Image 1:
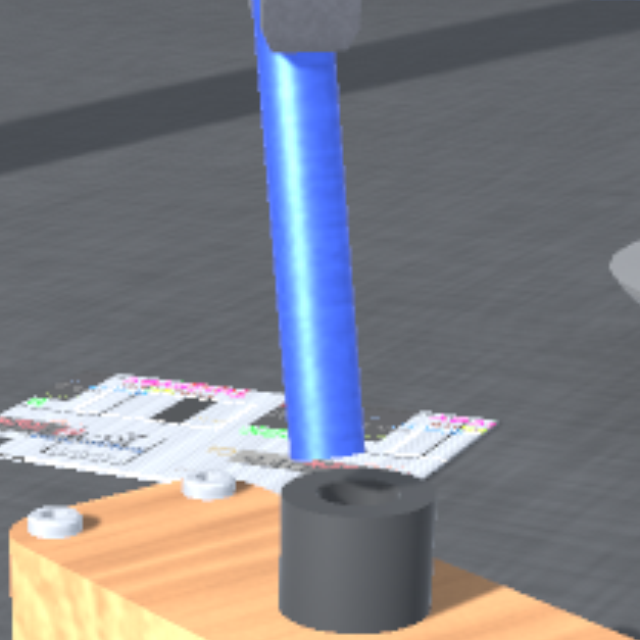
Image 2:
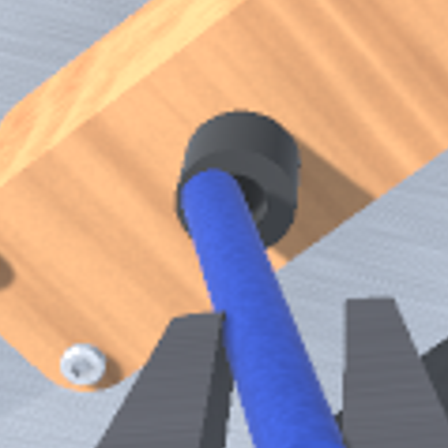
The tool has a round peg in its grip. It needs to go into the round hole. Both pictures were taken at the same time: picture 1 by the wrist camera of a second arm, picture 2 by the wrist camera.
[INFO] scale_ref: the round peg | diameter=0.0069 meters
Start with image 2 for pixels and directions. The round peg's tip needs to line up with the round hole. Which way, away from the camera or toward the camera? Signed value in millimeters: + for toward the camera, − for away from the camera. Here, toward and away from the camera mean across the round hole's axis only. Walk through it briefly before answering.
Image 2: tip at (211, 197), round hole at (235, 203)
Image 1: tip at (327, 455), round hole at (358, 492)
Let g be the gap along the axis, d the offset away from image 2's camera, and s the offset to the right in image 2
s ≈ -2.9 mm
In image 2 it looks -0.2 mm out along the axis: 0.46 g + 0.89 d + 0.02 s = -0.2
In image 1 it looks 3.4 mm out along the axis: 0.95 g - 0.05 d + 0.32 s = 3.4
Solving: g = 4.4 mm, d = -2.4 mm
So: -2.4
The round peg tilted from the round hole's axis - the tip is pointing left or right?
Left
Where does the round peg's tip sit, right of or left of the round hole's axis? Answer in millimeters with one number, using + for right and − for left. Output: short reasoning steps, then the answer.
Tip at (211, 197), round hole at (235, 203)
Gap along the axis ≈ 4.4 mm
Pushed straight in, it lands at (215, 181)
Its miss has a component of 24.6 px left
Scale that way ≈ 8.49 px/mm
Offset = 24.6 / 8.49 = 2.9 mm
So: -2.9
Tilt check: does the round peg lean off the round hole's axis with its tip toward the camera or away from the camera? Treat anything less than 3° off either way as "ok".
Away
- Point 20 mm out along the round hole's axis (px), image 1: (366, 280)
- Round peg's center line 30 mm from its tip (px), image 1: (300, 119)
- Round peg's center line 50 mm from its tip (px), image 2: (281, 396)
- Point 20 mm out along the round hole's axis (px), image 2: (221, 287)
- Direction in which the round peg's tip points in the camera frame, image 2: [-0.30, -0.29, 0.91]
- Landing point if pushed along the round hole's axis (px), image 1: (326, 500)
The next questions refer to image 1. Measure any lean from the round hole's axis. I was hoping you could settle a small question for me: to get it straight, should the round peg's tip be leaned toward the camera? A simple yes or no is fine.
No
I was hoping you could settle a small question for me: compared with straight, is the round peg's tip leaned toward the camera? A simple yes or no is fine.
Yes
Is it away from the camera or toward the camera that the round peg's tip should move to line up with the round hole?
Away
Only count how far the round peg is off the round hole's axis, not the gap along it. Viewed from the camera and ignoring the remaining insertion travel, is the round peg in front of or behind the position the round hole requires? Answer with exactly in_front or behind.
in_front
